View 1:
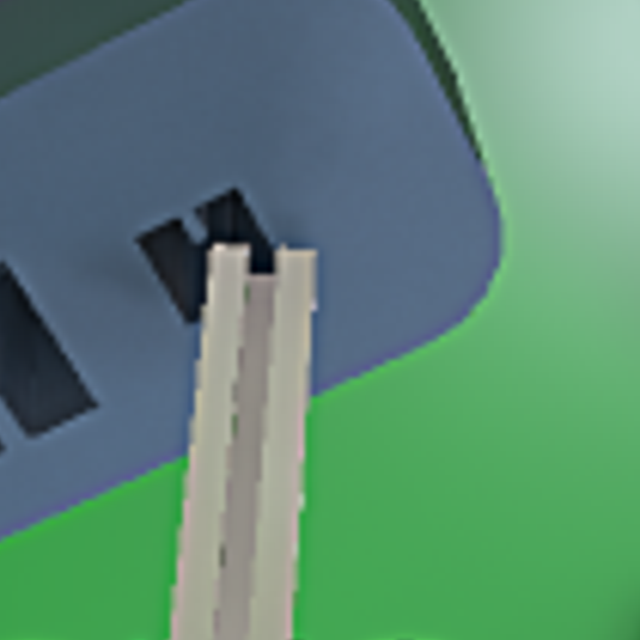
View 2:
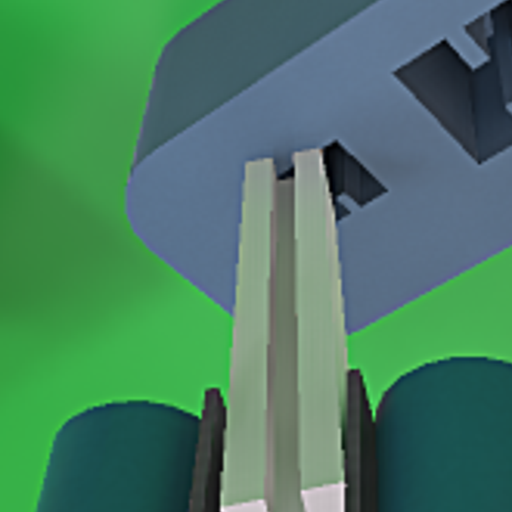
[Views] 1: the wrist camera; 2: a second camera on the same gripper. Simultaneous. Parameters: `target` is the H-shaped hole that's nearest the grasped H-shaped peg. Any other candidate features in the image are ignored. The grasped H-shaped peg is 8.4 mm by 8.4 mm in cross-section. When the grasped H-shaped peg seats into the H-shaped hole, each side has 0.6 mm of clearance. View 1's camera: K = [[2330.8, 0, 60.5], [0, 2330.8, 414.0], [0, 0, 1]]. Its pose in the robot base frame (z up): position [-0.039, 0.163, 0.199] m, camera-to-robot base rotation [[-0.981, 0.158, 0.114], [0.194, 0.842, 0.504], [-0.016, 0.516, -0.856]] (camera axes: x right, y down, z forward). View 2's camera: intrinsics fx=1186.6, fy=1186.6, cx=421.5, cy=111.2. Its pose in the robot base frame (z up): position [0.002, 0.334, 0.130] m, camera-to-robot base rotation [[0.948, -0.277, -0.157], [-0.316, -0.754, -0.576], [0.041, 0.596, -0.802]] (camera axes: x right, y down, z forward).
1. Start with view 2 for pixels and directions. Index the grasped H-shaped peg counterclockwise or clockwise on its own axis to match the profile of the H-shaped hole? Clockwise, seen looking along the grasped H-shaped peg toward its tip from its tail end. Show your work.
Across its tip, its midline runs from (254, 196) to (327, 181)
Matched to the H-shaped hole, that would run from (262, 210) to (319, 166)
So it's rolled about 28° clockwise
Answer: Counterclockwise

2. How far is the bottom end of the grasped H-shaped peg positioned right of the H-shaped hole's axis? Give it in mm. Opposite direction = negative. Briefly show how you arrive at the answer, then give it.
Tip at (290, 188), H-shaped hole at (330, 185)
Gap along the axis ≈ 1.7 mm
Pushed straight in, it lands at (291, 179)
Its miss has a component of 38.9 px left
Scale that way ≈ 8.75 px/mm
Offset = 38.9 / 8.75 = 4.4 mm
Answer: -4.4

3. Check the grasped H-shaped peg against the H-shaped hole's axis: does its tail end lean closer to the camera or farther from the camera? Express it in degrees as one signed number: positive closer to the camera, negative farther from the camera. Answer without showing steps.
+16

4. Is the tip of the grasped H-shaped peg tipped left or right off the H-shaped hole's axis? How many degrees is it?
Left, 2 degrees
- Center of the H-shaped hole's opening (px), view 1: (212, 257)
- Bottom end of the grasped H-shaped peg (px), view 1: (262, 285)
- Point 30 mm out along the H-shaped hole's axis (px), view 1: (228, 447)
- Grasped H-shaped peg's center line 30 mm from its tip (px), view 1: (239, 558)
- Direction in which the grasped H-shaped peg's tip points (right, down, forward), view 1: [0.12, -0.71, 0.69]
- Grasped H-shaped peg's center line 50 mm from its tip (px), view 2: (294, 470)
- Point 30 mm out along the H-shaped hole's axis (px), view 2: (323, 390)
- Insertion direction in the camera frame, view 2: [-0.04, -0.60, 0.80]
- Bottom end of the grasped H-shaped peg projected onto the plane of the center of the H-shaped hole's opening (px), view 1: (261, 275)
